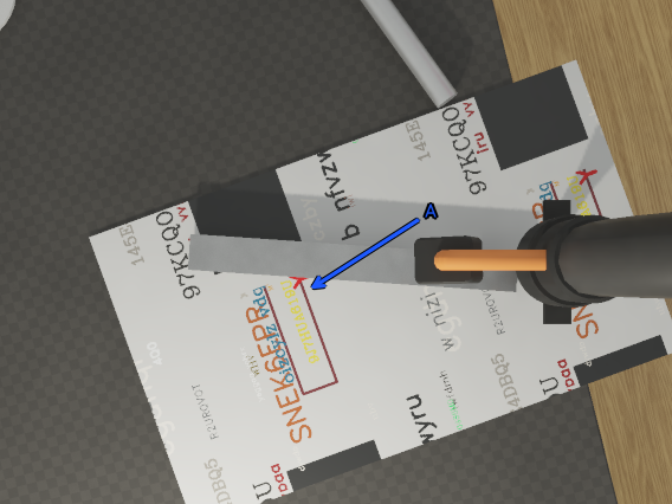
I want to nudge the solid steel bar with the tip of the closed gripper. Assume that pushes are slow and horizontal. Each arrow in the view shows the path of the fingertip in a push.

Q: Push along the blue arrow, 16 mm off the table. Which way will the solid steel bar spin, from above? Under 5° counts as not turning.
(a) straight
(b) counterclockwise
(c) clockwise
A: a
